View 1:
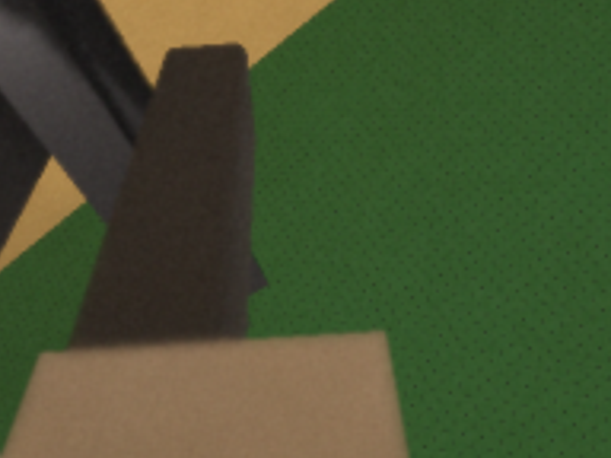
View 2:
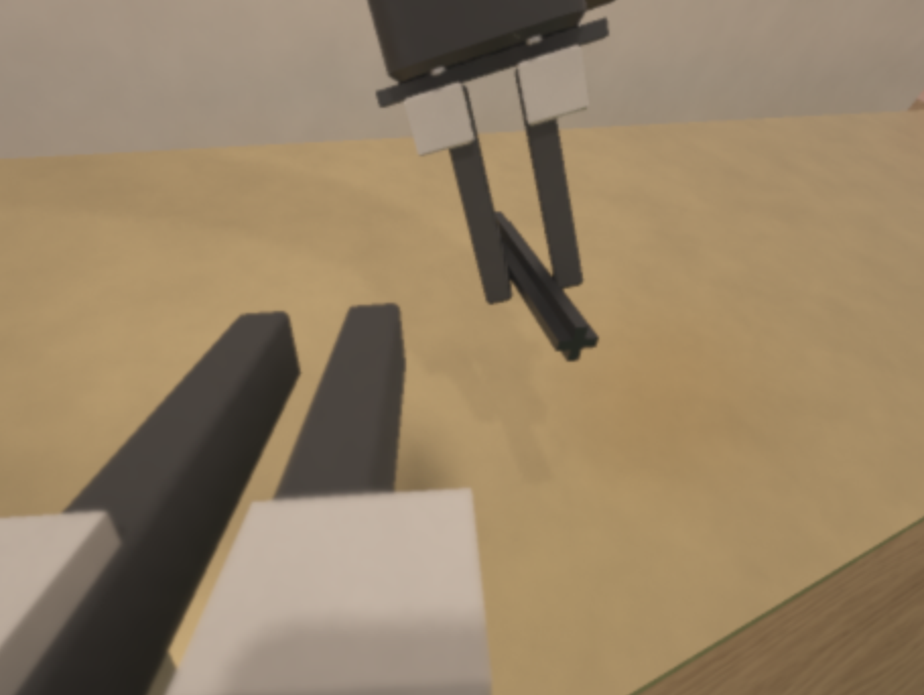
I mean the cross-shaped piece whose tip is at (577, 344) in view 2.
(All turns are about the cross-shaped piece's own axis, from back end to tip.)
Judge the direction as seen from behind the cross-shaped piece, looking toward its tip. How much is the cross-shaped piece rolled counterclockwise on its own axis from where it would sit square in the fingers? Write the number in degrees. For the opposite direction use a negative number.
20
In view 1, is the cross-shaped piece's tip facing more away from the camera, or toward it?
away
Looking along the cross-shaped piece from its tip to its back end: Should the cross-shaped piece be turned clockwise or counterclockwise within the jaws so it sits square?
counterclockwise
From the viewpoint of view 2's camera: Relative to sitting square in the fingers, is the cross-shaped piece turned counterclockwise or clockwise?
clockwise
